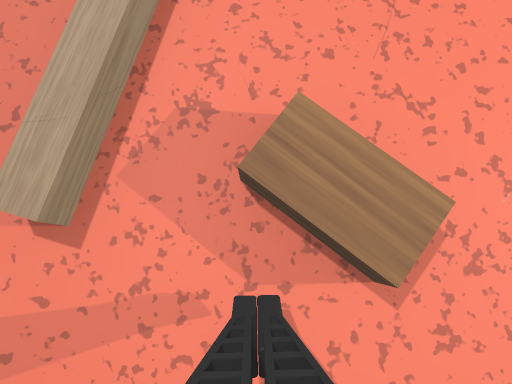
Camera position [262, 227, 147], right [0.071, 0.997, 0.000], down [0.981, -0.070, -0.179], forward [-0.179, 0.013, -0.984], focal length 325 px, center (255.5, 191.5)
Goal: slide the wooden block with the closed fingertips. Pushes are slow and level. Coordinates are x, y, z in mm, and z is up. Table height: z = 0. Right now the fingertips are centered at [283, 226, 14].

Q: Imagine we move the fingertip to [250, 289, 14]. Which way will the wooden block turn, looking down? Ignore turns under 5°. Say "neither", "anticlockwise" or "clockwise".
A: anticlockwise
